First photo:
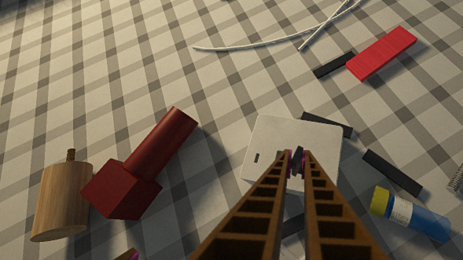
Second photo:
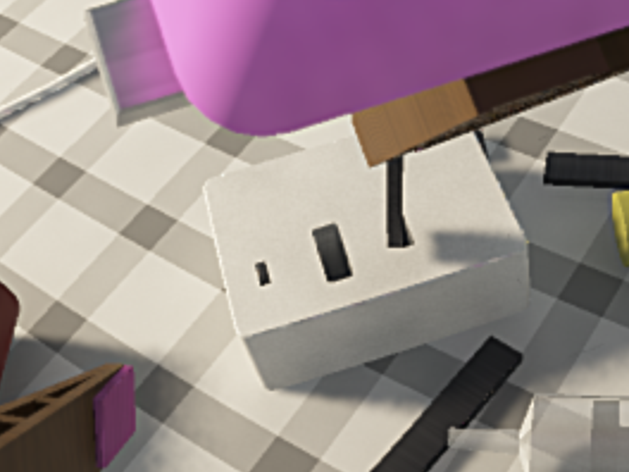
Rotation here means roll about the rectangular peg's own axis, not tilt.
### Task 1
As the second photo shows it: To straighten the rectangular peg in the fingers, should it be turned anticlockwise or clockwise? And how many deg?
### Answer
23.4 deg anticlockwise

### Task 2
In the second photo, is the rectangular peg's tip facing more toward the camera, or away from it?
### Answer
Away

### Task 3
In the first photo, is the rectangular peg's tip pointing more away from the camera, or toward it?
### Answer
Away
